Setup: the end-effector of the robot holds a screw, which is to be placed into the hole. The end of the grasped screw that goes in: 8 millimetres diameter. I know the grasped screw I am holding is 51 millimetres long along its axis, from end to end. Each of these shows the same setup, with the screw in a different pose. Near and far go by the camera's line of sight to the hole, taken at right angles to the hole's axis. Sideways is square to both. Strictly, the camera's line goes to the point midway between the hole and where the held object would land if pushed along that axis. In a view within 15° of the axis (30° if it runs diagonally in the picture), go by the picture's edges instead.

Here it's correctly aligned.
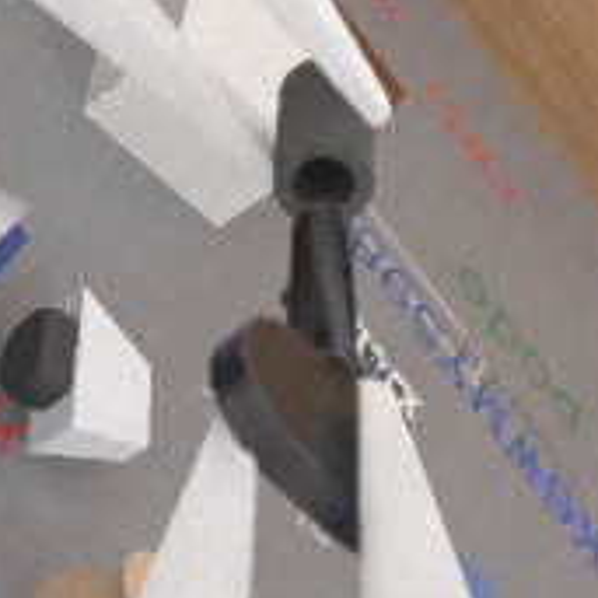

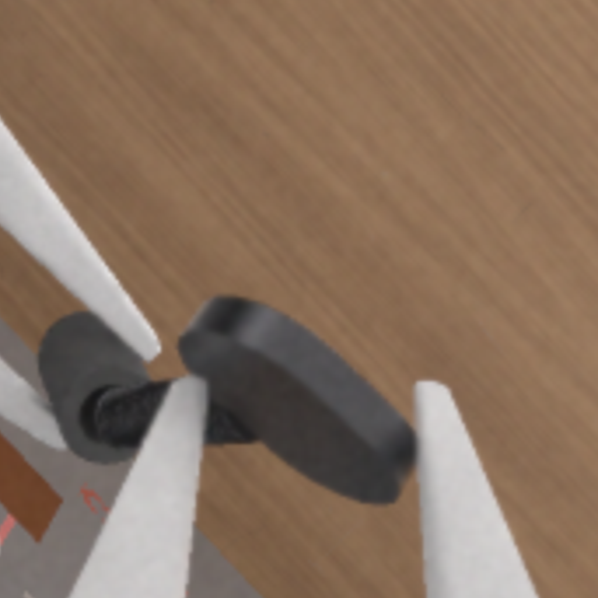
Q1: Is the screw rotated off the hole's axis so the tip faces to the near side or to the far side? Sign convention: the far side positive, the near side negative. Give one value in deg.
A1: 12

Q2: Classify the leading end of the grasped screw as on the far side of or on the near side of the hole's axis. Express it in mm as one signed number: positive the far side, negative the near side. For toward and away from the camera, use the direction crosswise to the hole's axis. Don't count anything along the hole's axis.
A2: -3.1

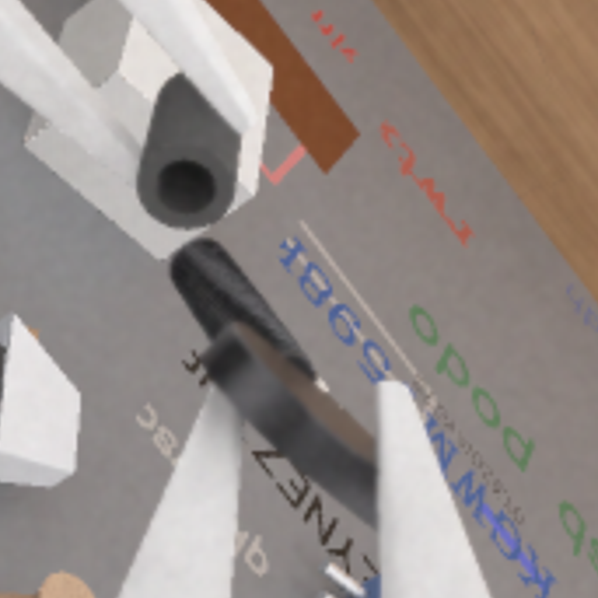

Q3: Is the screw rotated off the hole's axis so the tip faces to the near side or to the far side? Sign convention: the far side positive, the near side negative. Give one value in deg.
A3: 8

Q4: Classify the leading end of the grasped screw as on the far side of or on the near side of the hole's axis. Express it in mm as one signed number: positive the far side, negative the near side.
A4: 0.4

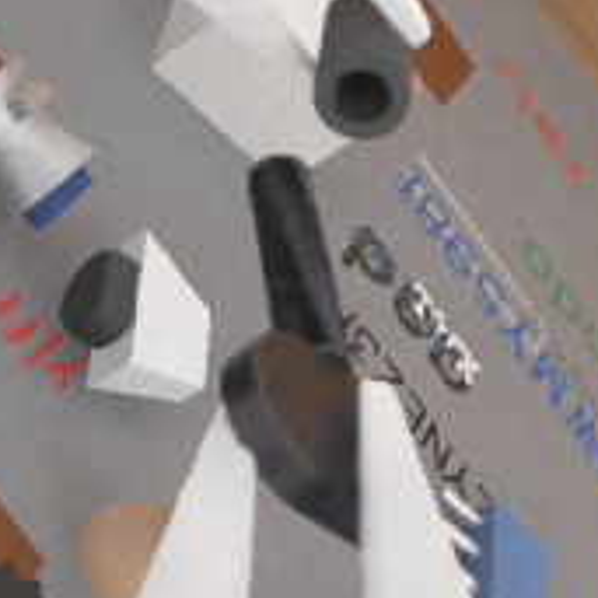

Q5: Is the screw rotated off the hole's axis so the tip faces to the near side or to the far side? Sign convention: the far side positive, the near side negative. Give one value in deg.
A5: -11

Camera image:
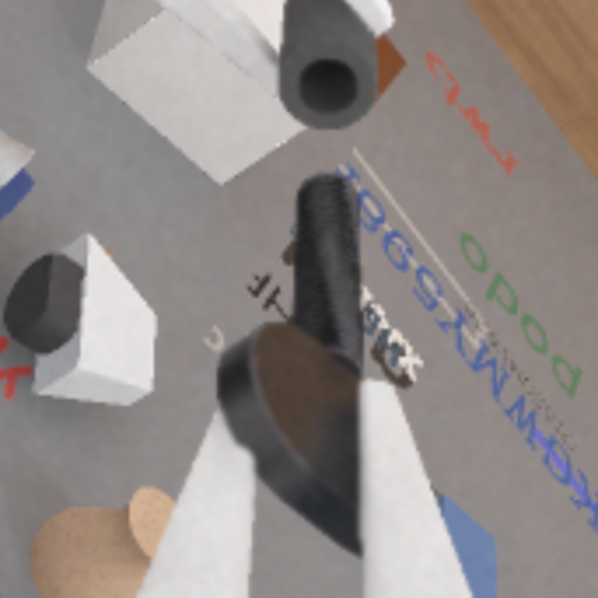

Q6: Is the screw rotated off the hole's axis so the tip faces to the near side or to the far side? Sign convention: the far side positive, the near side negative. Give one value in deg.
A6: -7

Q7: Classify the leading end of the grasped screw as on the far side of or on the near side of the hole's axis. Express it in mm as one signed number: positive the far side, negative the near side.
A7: 4.7
